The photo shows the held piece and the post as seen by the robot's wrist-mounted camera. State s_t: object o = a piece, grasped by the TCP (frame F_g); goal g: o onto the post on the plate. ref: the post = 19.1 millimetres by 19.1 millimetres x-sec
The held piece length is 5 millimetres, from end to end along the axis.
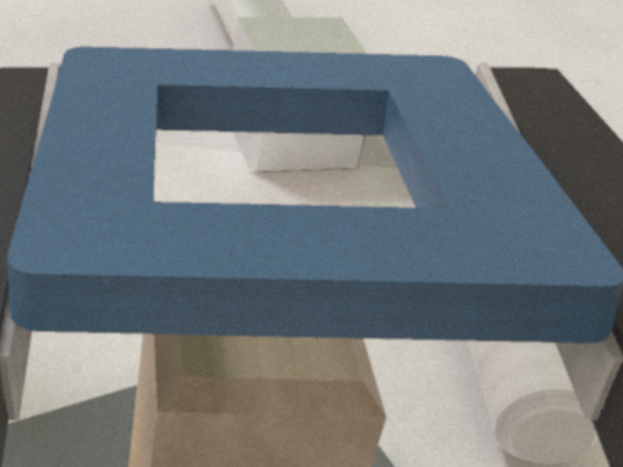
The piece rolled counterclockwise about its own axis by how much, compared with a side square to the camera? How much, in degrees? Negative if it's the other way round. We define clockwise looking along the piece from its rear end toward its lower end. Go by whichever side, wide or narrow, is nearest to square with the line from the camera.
8.3

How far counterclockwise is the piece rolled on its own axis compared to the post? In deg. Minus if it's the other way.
-3.1

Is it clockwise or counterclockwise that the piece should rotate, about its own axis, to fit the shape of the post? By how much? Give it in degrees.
counterclockwise, 3.1 degrees

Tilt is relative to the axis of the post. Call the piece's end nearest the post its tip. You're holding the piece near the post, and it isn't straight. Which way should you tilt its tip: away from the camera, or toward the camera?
away

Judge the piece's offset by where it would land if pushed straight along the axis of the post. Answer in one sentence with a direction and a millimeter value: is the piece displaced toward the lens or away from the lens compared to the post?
It is displaced 4.4 mm away from the lens.

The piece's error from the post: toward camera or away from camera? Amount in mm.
Away from camera, 4.4 mm.

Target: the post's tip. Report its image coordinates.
(261, 313)

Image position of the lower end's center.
(281, 188)

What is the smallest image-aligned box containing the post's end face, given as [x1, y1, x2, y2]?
[173, 253, 362, 381]

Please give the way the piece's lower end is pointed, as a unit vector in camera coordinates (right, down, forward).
[-0.03, 0.92, 0.39]

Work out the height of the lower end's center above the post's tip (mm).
10.7 mm

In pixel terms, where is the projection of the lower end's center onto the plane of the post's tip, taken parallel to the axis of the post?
(264, 280)

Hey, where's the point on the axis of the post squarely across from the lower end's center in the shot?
(279, 219)
